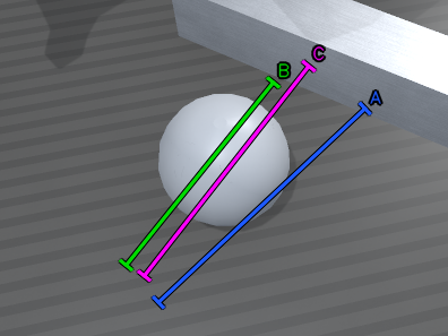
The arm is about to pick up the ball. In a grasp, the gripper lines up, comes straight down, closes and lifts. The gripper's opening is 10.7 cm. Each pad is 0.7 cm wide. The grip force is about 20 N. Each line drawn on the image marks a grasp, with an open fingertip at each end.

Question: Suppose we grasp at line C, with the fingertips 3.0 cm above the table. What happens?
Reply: It's held firmly, and lifts cleanly.
